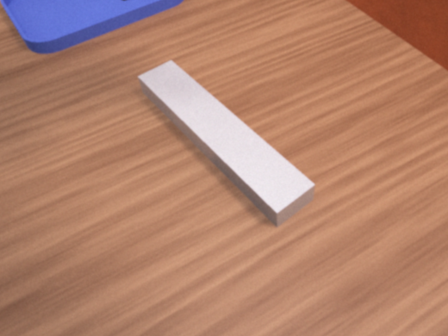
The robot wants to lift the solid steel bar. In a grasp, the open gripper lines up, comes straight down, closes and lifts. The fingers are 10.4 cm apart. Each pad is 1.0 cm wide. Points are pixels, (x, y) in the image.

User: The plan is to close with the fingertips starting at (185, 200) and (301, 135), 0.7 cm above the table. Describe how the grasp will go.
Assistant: It swings in the fingers, since they grip too far from its center of mass.
